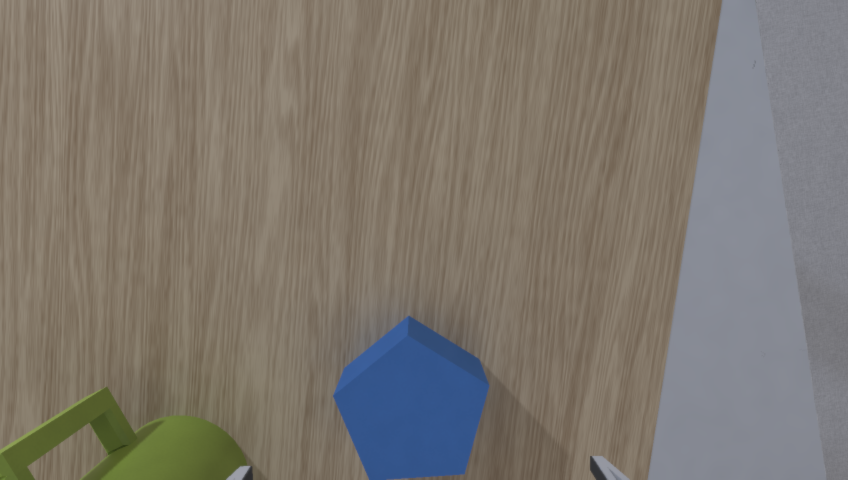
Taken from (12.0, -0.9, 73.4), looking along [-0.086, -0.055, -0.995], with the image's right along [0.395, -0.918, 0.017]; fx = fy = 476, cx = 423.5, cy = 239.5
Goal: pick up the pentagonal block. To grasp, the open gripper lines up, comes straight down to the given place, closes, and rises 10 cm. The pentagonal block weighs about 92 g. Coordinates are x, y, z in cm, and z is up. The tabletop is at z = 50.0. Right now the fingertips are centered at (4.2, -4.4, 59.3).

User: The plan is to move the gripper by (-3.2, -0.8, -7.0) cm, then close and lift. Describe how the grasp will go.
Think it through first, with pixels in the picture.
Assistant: Open fingertips: (294, 449) and (520, 443)
Their height above the table: 2.3 cm
Way in: clear.
The fingers overlap it by 1.0 cm from their tips.
Width at the pads: 4.9 cm
Once gripped, the pads press on it about 20° from head-on.
Weight: about 92 g
Center of mass: (413, 398), 2.0 cm horizontally from the middle of where it's gripped
The pads can hold that.
Answer: It's held firmly, and lifts cleanly.
